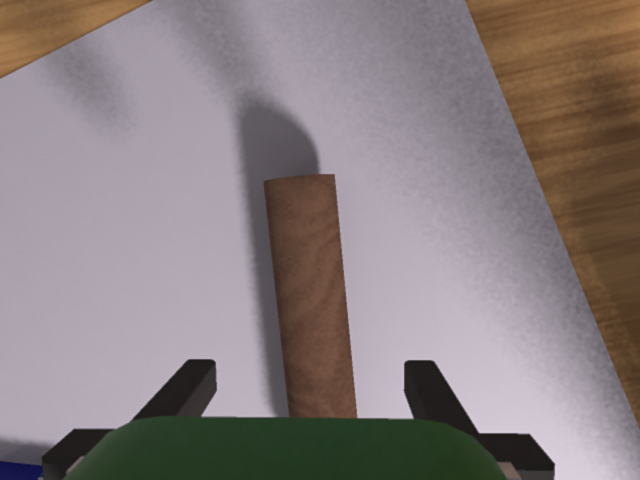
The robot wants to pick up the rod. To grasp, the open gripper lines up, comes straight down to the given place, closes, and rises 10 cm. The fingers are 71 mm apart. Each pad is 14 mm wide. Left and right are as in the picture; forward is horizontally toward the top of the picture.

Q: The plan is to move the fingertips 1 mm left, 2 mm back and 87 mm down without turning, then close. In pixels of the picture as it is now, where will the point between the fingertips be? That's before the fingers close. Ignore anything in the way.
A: (317, 316)

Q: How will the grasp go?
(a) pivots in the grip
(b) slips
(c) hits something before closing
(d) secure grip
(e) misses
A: d

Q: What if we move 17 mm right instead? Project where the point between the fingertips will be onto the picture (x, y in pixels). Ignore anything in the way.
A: (353, 377)

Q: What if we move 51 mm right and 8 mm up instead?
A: (452, 388)

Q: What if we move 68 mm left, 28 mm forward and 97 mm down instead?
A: (210, 263)

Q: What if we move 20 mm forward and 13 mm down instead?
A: (311, 315)

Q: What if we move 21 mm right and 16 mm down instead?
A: (362, 360)

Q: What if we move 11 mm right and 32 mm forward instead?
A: (339, 293)

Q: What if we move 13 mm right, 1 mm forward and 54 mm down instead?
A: (341, 328)

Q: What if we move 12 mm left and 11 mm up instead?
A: (274, 388)
